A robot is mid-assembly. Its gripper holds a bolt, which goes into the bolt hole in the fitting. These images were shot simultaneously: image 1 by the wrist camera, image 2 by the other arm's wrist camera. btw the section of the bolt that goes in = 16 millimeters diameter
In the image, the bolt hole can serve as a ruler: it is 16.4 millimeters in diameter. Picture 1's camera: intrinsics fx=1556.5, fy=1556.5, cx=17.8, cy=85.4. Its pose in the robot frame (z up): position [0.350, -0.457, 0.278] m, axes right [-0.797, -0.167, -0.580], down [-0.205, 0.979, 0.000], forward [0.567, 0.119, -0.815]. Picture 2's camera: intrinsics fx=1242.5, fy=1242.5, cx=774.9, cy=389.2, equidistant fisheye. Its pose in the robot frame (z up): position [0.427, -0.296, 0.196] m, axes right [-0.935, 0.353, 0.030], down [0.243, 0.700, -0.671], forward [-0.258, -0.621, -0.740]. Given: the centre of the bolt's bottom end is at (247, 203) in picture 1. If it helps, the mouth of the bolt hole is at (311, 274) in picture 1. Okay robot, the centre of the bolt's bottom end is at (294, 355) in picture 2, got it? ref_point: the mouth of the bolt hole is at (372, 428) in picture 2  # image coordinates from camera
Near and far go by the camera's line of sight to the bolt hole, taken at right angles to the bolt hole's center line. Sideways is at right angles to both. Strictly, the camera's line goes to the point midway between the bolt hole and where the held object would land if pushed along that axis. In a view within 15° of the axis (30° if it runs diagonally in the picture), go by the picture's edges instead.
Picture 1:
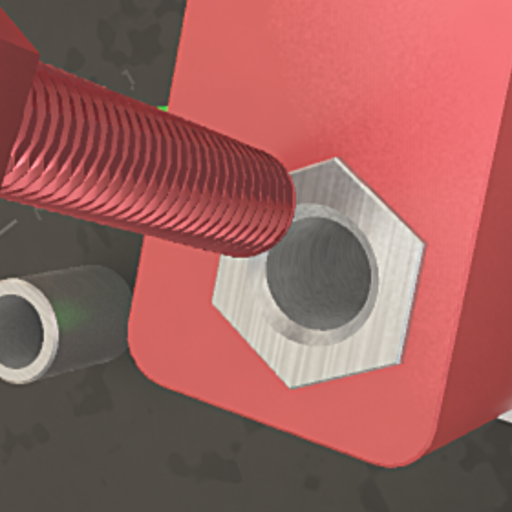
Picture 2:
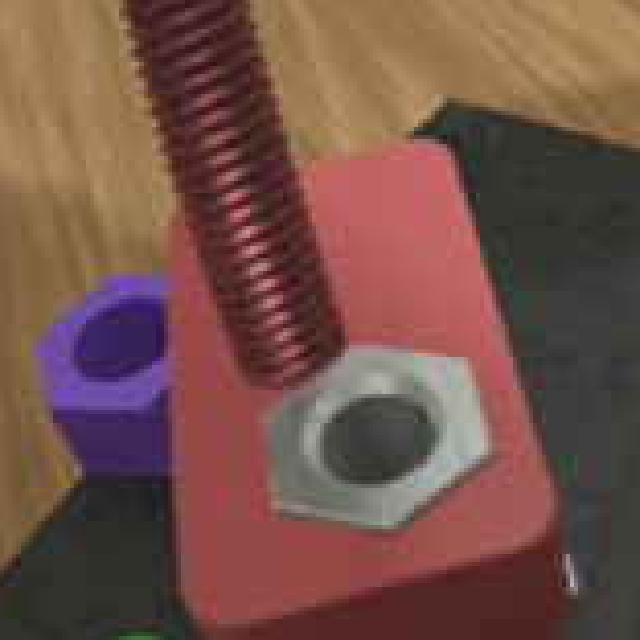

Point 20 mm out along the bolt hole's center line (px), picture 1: (247, 289)
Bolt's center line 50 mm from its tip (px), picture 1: (56, 141)
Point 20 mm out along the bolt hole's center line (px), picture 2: (339, 322)
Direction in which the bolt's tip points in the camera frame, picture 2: [0.07, 0.79, 0.61]
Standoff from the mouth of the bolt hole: 8 mm
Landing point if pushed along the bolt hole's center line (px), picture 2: (308, 396)
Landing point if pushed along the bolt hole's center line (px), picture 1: (272, 200)

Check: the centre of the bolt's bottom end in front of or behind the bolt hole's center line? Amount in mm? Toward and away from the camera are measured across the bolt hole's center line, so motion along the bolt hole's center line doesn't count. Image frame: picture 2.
Behind, 10 mm

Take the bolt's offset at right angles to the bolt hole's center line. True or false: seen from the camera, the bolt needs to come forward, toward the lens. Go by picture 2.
True

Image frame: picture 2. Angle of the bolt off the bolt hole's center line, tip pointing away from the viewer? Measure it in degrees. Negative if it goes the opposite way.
-12

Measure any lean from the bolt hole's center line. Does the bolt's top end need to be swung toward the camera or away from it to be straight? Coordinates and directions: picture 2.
The top end needs to be swung toward the camera.

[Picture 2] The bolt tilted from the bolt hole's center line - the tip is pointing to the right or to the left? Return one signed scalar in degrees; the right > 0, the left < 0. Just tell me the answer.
0

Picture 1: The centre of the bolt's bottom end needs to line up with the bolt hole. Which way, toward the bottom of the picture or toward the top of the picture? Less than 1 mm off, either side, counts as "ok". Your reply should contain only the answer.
Down
